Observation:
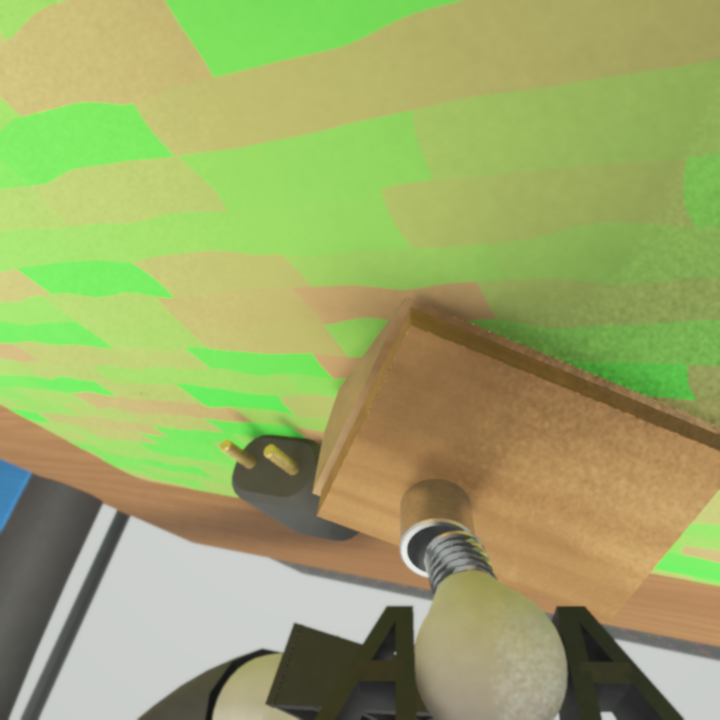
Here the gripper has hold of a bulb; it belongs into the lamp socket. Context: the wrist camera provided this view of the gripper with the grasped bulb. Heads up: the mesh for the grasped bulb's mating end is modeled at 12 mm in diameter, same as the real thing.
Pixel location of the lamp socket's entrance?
x=438, y=550
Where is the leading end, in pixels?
x=454, y=554
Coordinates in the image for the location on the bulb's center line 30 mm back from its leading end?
x=495, y=684
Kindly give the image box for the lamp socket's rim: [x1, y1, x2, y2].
[406, 525, 470, 574]
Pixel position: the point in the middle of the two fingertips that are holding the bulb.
x=482, y=619
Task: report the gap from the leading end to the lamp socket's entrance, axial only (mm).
2.1 mm
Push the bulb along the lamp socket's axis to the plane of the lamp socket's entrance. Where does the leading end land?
x=453, y=546
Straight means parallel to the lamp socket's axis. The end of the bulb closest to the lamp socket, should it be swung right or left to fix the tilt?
It should be swung right.
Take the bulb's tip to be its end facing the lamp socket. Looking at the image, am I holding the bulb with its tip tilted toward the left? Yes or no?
Yes
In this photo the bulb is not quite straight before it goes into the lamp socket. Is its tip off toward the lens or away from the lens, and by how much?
Away from the lens, 3°
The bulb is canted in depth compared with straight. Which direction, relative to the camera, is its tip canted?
Away from the camera
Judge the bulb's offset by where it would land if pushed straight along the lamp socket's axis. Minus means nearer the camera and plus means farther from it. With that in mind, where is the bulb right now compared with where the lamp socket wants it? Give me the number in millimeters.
-0.8 mm
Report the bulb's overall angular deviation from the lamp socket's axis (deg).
8°
